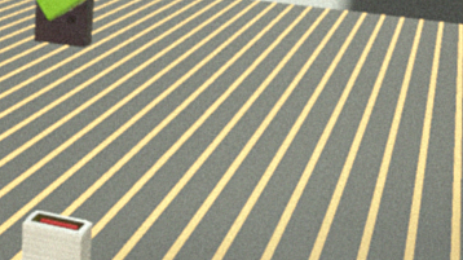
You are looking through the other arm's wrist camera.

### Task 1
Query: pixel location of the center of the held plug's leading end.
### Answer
(62, 42)
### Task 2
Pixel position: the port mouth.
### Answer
(57, 221)
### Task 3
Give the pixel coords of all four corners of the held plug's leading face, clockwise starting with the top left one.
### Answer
(33, 41), (41, 38), (91, 44), (84, 48)
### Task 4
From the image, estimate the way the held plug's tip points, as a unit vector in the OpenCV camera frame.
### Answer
[-0.06, 0.94, 0.34]
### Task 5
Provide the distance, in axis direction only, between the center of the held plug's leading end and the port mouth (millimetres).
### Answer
45.0 mm
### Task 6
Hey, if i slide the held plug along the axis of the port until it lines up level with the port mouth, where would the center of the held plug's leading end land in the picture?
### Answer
(54, 227)
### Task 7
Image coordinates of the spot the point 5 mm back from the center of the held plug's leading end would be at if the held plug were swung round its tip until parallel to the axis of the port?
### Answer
(63, 20)
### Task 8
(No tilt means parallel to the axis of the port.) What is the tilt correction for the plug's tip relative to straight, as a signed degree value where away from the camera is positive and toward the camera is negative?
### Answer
+3°
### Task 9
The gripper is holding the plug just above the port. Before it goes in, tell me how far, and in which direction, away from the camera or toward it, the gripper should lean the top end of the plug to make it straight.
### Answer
3 degrees, toward the camera
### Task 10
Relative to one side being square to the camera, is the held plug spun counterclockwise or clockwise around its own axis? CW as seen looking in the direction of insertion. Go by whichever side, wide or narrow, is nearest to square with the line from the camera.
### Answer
clockwise
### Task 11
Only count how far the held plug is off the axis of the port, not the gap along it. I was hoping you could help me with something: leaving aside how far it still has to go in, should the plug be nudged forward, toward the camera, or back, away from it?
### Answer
back
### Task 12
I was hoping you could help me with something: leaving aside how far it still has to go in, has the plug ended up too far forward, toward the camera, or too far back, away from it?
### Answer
forward
